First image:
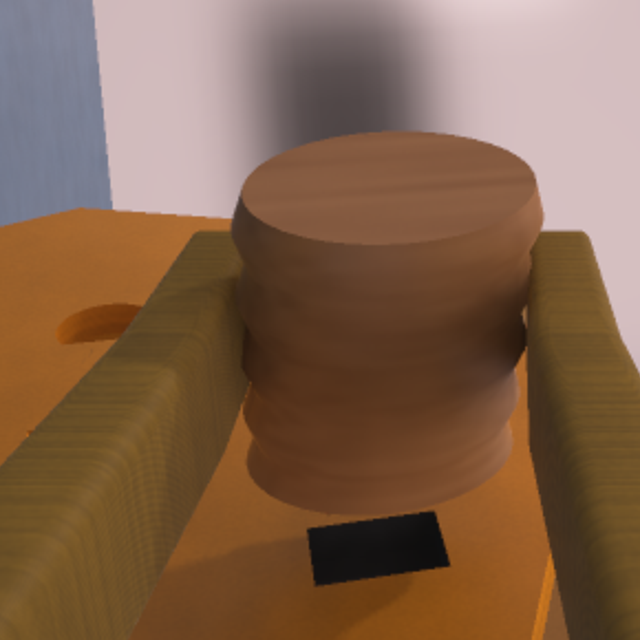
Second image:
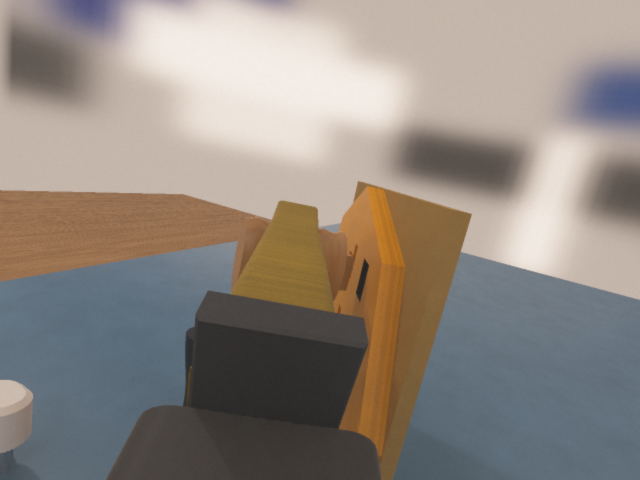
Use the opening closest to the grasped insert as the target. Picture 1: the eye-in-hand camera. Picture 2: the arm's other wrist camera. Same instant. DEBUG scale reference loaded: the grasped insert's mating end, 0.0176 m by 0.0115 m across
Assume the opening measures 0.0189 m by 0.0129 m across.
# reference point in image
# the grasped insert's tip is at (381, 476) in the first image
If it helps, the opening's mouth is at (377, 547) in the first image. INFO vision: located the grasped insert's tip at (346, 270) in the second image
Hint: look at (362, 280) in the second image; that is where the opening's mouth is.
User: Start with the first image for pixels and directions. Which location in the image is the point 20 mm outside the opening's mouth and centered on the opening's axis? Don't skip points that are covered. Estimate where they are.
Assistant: (371, 429)
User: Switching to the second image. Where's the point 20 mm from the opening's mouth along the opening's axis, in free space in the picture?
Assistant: (321, 272)
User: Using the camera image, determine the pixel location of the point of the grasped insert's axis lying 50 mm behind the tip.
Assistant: (246, 256)
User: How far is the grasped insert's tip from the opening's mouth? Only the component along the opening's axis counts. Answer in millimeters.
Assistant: 8 mm
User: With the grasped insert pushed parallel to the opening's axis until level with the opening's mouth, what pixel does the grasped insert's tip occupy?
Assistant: (360, 272)
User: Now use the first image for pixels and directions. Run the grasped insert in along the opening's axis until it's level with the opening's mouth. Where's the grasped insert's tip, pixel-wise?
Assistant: (383, 519)
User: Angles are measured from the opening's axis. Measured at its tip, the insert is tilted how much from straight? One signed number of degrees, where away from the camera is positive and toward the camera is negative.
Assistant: +15.3°
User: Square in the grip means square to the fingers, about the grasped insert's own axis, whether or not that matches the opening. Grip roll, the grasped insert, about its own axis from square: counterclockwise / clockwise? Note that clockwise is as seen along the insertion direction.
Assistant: Counterclockwise
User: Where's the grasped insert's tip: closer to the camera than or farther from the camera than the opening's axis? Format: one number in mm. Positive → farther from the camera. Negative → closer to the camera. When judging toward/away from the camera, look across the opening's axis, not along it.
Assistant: 6
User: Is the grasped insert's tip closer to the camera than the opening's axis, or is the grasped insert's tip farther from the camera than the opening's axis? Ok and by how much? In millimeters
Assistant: Farther, 6 mm
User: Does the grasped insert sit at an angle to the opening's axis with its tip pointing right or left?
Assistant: Left
